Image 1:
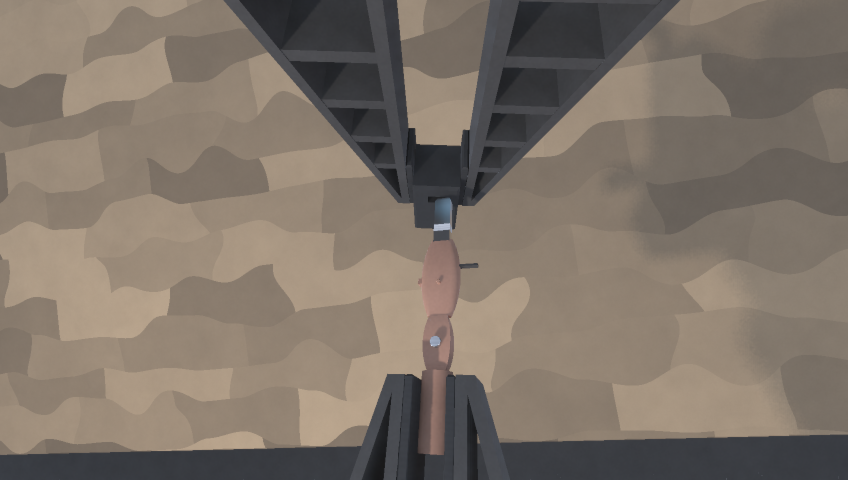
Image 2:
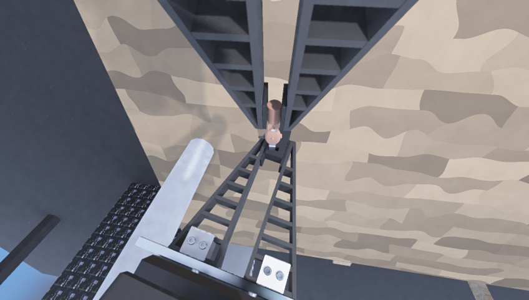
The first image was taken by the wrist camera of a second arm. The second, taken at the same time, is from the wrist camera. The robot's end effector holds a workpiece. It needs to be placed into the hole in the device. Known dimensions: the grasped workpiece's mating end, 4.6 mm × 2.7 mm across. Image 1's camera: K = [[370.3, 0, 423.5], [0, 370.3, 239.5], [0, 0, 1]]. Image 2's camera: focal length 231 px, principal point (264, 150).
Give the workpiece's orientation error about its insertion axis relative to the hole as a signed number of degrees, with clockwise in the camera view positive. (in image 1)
-15°
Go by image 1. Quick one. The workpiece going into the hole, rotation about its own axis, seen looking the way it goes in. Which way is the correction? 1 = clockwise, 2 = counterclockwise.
1
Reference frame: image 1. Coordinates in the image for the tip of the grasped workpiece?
(443, 200)
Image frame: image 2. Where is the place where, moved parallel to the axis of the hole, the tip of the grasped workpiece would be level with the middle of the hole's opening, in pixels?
(272, 149)
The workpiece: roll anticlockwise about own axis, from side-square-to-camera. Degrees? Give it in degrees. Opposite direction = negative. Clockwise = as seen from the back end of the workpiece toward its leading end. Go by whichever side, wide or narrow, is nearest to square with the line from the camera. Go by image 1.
14
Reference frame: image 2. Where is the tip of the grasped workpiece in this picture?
(272, 149)
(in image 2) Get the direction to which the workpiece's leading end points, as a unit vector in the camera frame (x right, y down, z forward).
[0.01, 0.33, 0.94]
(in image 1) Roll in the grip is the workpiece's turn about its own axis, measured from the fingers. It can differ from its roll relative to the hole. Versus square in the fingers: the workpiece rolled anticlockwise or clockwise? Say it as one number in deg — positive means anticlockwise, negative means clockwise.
0
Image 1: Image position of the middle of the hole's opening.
(436, 199)
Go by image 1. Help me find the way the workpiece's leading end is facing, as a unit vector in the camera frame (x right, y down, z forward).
[0.06, -0.88, 0.48]
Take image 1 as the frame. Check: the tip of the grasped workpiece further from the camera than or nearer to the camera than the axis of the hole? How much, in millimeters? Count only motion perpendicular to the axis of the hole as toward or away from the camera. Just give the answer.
nearer, 1.8 mm
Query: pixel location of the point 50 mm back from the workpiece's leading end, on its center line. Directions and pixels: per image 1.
(437, 375)
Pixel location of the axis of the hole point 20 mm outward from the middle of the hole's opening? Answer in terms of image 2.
(276, 138)
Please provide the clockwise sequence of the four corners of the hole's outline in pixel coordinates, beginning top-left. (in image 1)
(428, 196), (445, 197), (444, 202), (428, 202)
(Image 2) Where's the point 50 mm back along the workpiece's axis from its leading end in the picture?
(273, 119)
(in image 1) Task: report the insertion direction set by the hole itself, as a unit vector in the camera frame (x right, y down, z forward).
[0.06, -0.87, 0.48]
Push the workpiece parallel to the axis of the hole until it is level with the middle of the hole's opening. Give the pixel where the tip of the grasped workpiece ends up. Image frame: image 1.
(444, 196)
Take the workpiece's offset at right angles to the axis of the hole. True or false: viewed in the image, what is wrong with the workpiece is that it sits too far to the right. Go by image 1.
True
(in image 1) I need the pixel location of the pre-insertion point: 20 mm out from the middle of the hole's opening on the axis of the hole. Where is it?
(433, 258)
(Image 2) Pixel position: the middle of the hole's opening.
(275, 148)
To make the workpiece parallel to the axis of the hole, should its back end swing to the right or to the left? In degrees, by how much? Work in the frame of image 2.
0°
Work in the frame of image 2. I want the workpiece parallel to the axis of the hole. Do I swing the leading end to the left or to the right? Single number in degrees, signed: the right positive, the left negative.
0
